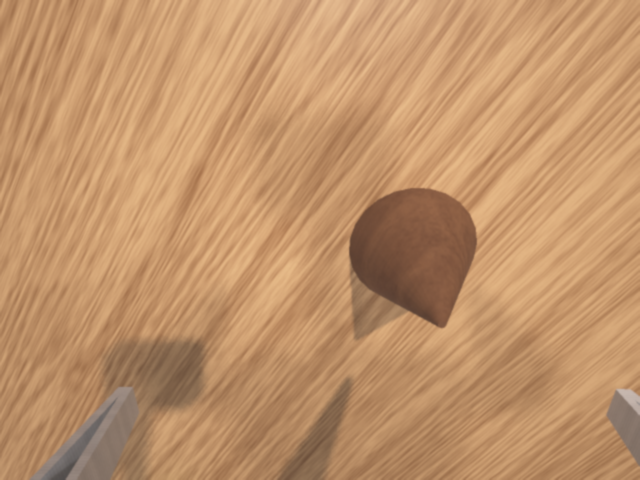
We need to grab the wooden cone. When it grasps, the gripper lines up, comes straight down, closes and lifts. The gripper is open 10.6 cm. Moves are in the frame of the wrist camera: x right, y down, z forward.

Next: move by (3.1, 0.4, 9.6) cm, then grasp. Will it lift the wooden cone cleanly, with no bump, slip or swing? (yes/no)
no

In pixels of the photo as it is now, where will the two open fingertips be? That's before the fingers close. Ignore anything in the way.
(297, 329) and (537, 330)

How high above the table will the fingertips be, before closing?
3.8 cm

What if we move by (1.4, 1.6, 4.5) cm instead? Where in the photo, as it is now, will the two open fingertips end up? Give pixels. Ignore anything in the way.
(236, 397) and (562, 399)

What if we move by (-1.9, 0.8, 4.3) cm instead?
(133, 376) and (462, 378)

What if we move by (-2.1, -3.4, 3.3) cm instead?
(113, 247) and (467, 247)
